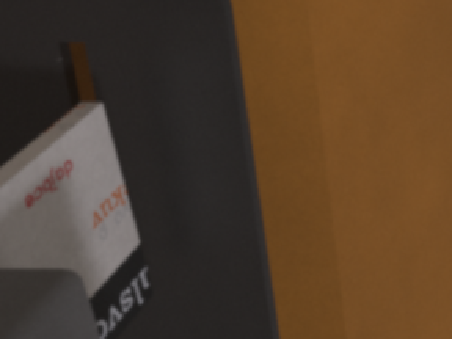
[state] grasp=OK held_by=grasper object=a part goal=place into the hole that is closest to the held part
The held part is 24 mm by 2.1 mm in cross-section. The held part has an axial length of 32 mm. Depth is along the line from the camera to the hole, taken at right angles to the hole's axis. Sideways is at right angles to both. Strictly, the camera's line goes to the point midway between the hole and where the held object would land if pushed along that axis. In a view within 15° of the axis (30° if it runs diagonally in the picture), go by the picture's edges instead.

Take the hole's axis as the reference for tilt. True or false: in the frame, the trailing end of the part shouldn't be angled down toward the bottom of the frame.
True
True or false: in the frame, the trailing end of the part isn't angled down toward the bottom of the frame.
False
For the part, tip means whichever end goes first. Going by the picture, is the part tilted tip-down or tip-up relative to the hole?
tip-up
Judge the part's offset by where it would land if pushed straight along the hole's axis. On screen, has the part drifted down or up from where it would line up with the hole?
Down
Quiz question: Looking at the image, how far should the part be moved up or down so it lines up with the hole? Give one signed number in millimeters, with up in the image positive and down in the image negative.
+6.2 mm
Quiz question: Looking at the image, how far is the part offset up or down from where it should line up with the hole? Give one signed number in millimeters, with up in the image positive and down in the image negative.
-6.2 mm
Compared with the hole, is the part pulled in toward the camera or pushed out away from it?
Pulled in
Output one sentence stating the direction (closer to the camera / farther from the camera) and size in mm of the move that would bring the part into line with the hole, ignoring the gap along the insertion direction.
Move it 1.4 mm farther from the camera.
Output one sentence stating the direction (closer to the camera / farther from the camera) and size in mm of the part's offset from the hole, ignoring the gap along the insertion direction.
The part is 1.4 mm closer to the camera.
